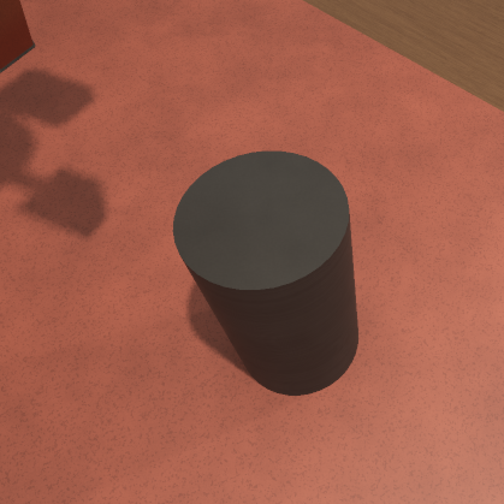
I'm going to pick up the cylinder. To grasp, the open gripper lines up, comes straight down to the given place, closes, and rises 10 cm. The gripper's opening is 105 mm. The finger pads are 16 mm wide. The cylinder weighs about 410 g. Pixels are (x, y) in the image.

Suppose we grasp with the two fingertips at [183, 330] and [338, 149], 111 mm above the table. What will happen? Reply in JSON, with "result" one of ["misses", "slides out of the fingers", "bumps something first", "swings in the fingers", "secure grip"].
{"result": "secure grip"}
